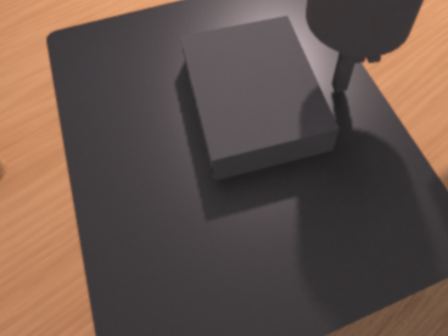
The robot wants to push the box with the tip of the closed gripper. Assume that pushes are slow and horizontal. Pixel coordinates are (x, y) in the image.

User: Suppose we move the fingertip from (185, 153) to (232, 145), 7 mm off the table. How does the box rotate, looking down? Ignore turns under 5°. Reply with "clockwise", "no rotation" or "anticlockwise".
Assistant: anticlockwise
